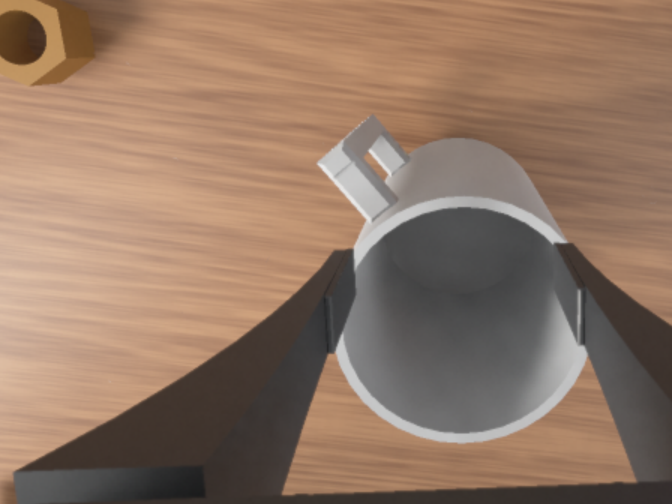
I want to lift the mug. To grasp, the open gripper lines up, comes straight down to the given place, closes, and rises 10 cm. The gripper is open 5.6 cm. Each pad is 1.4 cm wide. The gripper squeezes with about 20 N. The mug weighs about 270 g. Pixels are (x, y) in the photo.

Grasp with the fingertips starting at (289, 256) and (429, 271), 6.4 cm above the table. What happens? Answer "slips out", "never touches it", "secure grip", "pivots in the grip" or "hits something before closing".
secure grip
